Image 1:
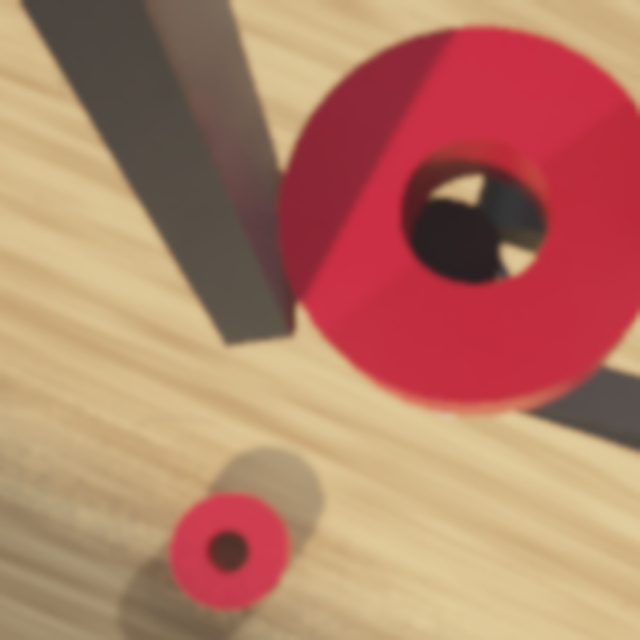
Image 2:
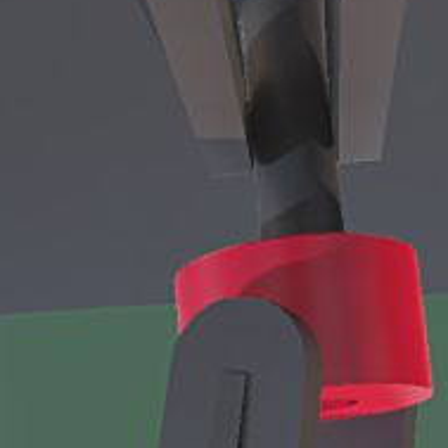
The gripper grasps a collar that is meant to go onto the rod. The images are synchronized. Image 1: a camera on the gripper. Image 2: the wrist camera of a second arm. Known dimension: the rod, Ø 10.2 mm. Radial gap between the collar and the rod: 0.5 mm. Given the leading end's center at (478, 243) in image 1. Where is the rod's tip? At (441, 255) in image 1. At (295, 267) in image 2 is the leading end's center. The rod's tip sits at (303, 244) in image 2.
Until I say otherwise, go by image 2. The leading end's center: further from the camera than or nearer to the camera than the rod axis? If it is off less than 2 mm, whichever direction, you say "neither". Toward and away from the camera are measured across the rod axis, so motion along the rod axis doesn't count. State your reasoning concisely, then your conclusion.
Leading end at (295, 267), rod at (303, 244)
Gap along the axis ≈ 3.6 mm
Pushed straight on, it lands at (292, 238)
Its miss has a component of 6.6 px nearer to the camera
Scale that way ≈ 2.37 px/mm
Offset = 6.6 / 2.37 = 2.8 mm
Answer: nearer
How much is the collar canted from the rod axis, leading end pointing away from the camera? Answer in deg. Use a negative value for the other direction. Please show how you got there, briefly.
Leading end at (295, 267)
10 mm back along its center line: (304, 349)
If it were straight, that would be at (304, 349)
The difference has a component of 0.3 px further from the camera
At about 1.73 px/mm, that's 0.3 / 1.73 = 0.2 mm
Its rear end leans asin(0.2 / 10) = 1° that way, so its leading end points nearer to the camera
Answer: -1
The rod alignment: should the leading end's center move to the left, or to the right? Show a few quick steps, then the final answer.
Leading end at (295, 267), rod at (303, 244)
Gap along the axis ≈ 3.6 mm
Pushed straight on, it lands at (292, 238)
Its miss has a component of 10.3 px to the left
Scale that way ≈ 8.38 px/mm
Offset = 10.3 / 8.38 = 1.2 mm
Answer: right
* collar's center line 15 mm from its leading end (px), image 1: (475, 215)
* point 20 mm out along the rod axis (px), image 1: (437, 220)
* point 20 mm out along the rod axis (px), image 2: (320, 405)
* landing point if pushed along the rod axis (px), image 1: (478, 249)
